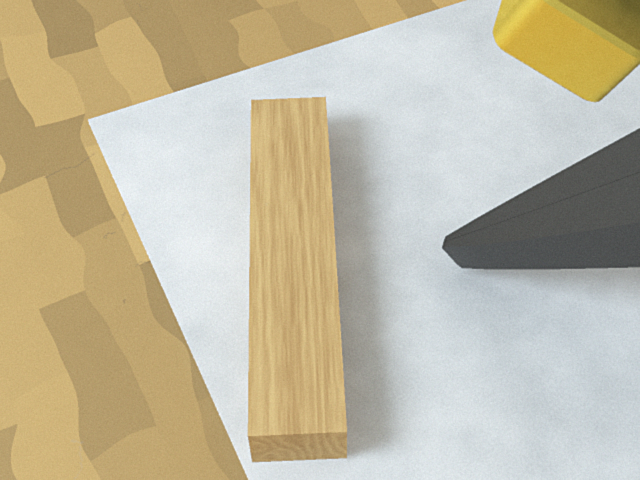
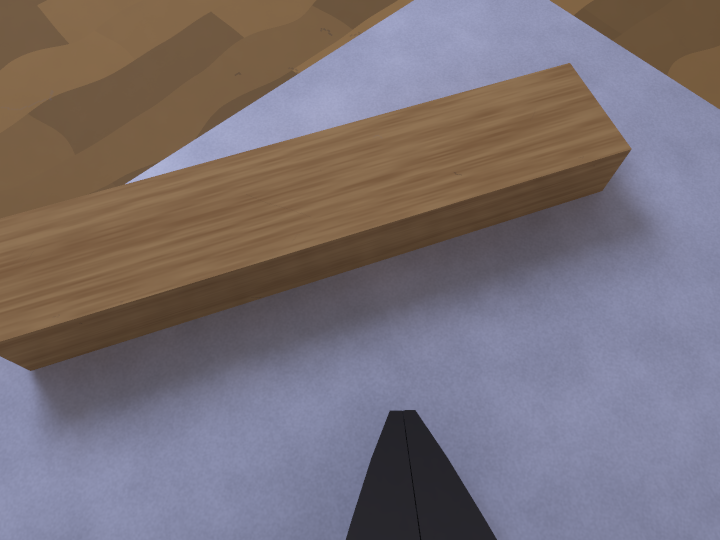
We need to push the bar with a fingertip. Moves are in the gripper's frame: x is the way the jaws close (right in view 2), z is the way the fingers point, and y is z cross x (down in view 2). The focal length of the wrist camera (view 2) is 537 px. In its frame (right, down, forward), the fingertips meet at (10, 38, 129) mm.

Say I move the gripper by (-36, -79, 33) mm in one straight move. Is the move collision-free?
Yes.

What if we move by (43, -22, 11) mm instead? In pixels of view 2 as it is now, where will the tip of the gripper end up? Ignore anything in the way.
(575, 324)
